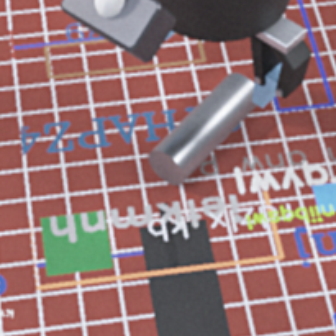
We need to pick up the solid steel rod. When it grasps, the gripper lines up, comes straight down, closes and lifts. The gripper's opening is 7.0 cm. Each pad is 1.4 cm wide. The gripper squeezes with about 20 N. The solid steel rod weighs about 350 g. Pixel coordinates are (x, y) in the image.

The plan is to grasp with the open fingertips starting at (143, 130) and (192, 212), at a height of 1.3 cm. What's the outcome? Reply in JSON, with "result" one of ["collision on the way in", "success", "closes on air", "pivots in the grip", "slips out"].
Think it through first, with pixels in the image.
Way in: clear.
The fingers overlap it by 1.4 cm from their tips.
They meet a corner or a slope.
That's too steep for friction to hold.
Answer: {"result": "slips out"}
